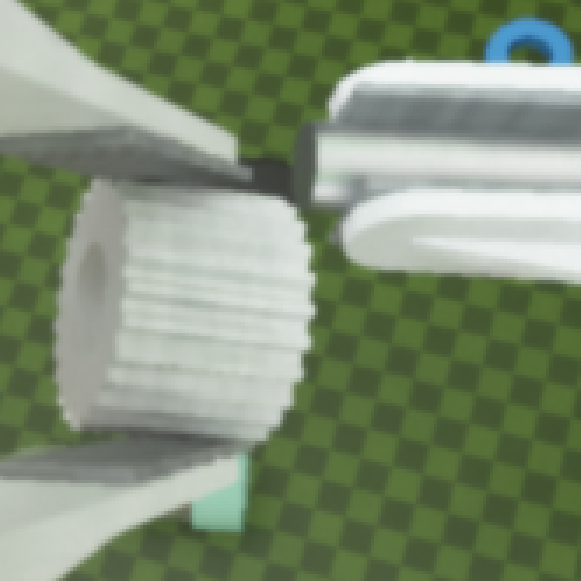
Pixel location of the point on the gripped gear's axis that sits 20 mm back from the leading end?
[109, 302]
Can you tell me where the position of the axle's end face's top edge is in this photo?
[307, 120]
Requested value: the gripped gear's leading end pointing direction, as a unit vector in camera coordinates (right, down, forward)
[0.95, 0.12, 0.31]
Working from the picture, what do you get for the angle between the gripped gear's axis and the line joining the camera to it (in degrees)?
67°
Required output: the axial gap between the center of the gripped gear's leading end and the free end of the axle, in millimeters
5.0 mm
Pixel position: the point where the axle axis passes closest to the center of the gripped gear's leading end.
[266, 165]
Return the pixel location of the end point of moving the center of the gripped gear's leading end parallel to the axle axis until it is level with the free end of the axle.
[296, 323]
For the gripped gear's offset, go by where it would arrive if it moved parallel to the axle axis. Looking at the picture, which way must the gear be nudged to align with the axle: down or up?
Up
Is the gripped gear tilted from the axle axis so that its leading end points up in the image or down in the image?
down
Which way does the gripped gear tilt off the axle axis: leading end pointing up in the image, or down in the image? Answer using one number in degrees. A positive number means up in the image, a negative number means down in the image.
-6
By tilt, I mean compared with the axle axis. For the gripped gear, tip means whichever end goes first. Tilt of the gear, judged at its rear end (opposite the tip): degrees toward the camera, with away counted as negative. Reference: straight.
9°
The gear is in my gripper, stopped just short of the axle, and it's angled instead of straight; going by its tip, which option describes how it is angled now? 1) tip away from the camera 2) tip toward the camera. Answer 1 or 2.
1
